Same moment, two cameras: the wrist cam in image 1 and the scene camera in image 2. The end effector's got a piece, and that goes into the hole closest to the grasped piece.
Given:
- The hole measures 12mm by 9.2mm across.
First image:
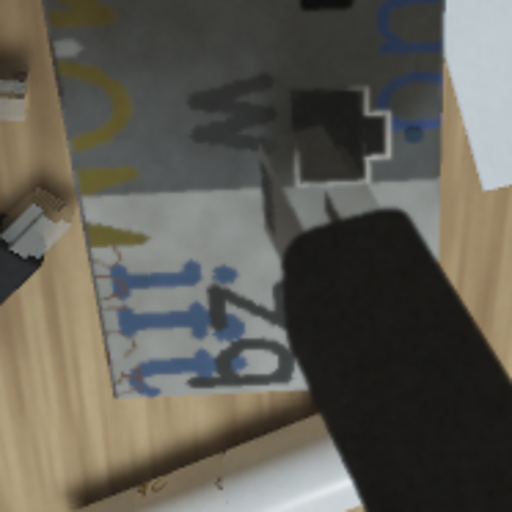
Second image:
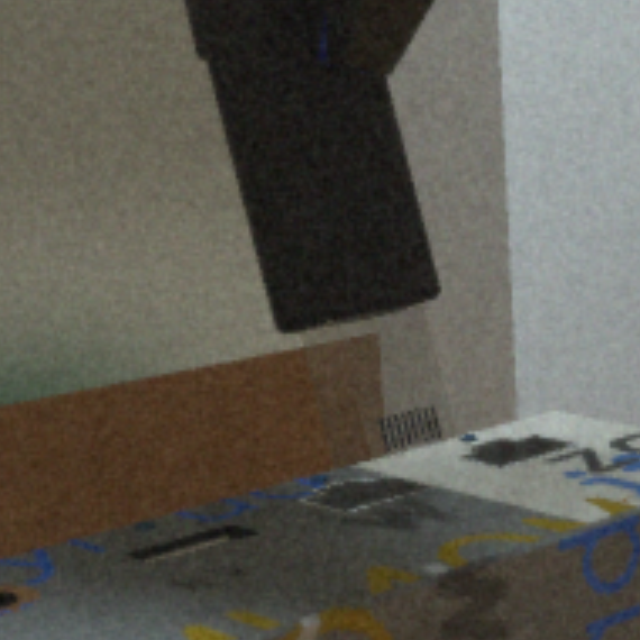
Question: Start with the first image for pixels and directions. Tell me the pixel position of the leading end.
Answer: (292, 176)
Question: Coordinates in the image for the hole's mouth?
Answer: (331, 137)
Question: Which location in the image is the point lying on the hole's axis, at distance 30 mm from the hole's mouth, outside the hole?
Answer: (347, 363)
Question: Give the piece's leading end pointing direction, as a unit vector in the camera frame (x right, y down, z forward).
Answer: [-0.34, -0.53, 0.77]
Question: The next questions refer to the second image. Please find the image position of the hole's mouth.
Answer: (368, 493)
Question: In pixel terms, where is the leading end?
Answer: (396, 453)
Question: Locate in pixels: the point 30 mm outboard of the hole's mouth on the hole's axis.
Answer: (350, 214)
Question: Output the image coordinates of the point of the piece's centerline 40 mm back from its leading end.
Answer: (301, 84)
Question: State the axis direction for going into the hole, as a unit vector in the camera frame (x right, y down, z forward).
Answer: [0.02, 0.97, 0.23]
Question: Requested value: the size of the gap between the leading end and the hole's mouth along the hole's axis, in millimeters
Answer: 5 mm
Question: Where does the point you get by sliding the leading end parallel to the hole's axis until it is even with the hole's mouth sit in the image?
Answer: (399, 498)
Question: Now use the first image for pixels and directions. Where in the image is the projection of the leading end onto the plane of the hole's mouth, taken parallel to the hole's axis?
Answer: (291, 145)
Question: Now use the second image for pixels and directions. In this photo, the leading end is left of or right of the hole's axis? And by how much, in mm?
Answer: right, 3 mm
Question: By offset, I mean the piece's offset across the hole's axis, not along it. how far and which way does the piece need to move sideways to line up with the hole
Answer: 3 mm left
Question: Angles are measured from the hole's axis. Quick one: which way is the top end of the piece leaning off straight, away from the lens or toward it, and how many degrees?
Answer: Away from the lens, 14.6°
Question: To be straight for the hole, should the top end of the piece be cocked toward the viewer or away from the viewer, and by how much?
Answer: Toward the viewer, 14.6°
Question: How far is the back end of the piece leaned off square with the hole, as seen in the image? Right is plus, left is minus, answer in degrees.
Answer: -10.7°
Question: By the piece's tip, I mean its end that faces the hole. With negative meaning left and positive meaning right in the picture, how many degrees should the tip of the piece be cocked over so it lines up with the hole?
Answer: -10.7°
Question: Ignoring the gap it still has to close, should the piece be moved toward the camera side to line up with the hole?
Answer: No
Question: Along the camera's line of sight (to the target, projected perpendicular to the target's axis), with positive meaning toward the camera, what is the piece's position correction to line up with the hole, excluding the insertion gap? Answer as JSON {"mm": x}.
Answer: {"mm": -3}
